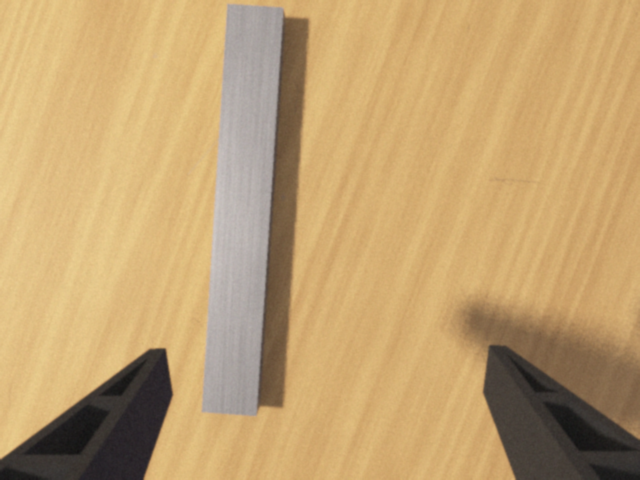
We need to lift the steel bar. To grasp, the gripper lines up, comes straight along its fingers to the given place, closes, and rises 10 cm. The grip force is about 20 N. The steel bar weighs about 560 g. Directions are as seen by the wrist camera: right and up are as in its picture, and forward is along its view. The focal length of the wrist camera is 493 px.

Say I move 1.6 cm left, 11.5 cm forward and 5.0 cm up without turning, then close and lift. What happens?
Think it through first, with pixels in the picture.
Open fingertips: [208, 208] and [375, 206]
Their height above the table: 0.5 cm
Way in: clear.
The fingers overlap it by 1.2 cm from their tips.
Width at the pads: 2.6 cm
Once gripped, the pads press on it head-on.
Weight: about 560 g
Center of mass: [244, 212]
The pads can hold that.
Answer: It's held firmly, and lifts cleanly.

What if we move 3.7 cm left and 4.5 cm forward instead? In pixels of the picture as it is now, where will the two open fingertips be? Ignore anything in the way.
[103, 337] and [336, 335]
